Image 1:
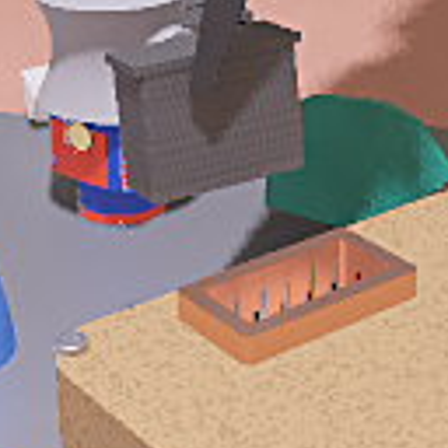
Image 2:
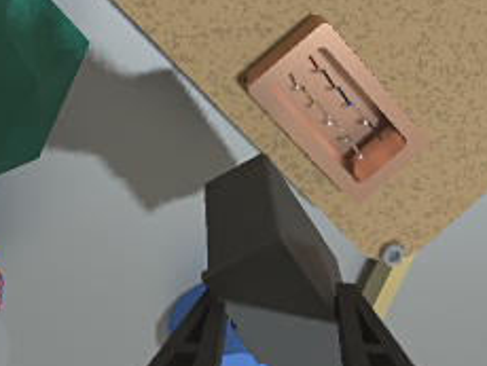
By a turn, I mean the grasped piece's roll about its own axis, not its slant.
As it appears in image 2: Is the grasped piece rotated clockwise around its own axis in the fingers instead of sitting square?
No

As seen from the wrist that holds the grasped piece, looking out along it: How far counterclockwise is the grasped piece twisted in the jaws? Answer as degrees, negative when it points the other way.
29
